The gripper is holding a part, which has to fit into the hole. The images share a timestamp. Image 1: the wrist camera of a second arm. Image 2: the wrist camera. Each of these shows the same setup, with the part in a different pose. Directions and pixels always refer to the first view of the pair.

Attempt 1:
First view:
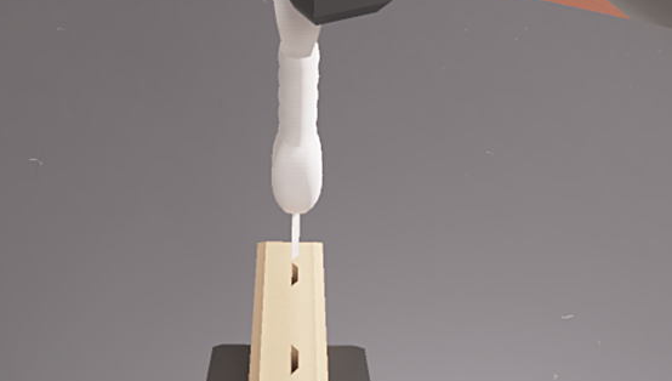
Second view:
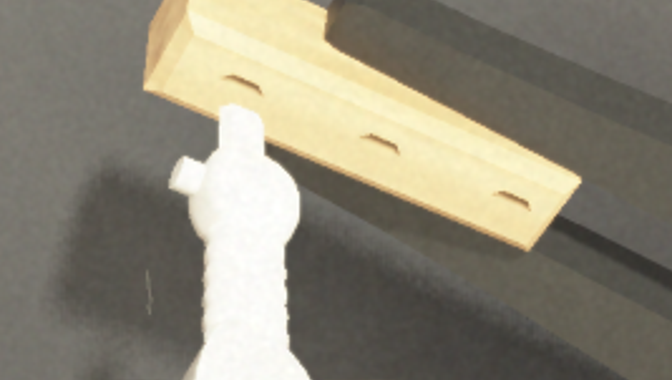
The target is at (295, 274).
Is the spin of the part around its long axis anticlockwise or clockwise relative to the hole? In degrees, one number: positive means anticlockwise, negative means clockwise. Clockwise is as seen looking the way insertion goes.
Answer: 0
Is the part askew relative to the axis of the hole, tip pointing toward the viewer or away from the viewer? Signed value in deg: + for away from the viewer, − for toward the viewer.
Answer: 0
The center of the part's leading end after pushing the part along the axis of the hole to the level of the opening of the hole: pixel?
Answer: (294, 273)

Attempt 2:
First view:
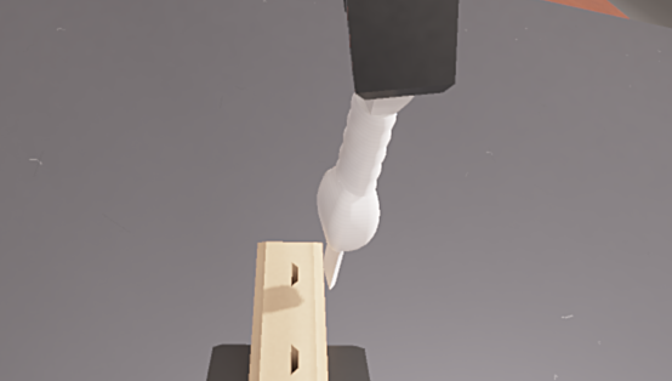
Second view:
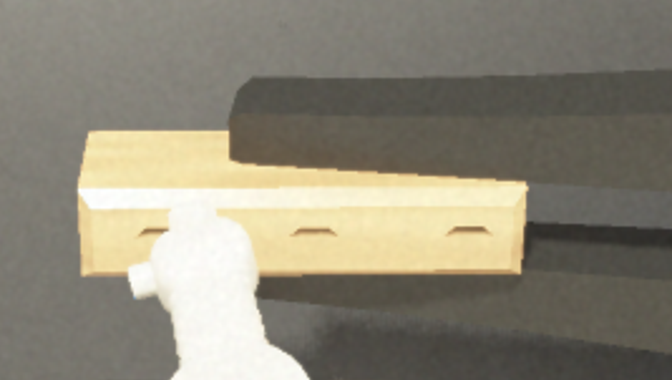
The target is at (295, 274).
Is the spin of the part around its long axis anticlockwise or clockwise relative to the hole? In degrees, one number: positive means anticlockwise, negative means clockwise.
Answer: 13
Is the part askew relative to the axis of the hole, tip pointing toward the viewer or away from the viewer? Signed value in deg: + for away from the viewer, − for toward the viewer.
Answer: 7
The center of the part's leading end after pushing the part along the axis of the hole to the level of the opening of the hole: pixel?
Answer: (328, 290)

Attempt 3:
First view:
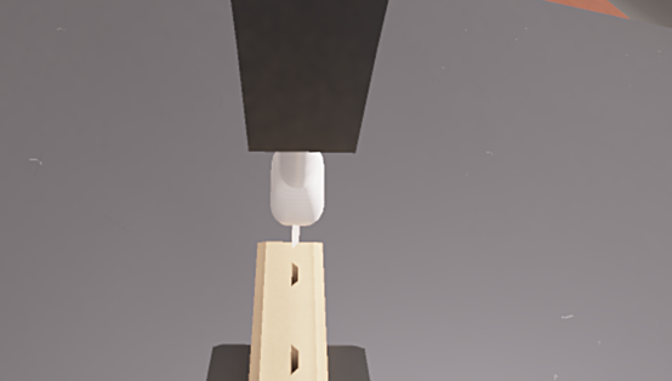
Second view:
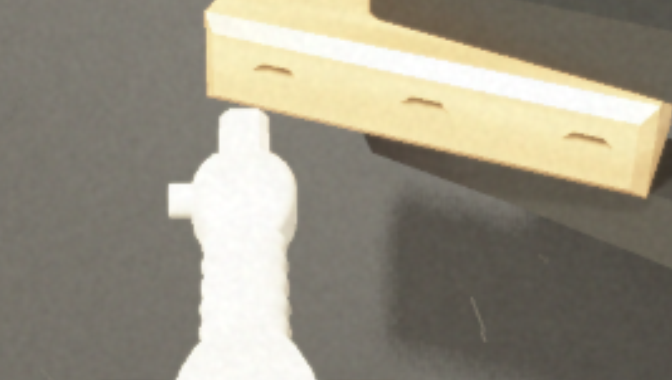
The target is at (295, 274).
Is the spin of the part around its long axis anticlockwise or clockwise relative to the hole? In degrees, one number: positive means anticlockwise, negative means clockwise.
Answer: 0
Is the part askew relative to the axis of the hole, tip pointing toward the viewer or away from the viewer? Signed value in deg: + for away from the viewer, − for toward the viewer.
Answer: 24
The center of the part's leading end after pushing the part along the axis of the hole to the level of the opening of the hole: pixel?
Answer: (294, 274)

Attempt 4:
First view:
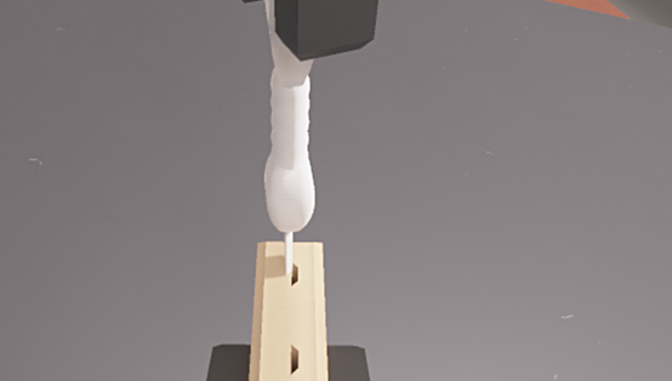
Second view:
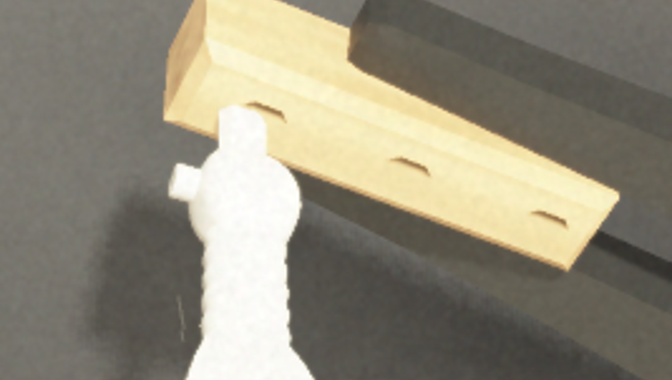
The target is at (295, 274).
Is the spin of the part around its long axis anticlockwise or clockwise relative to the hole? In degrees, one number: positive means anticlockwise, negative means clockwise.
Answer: 5
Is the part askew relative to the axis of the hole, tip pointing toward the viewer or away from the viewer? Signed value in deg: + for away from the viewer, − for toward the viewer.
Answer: 0
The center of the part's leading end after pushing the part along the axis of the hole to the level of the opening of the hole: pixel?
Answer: (288, 264)
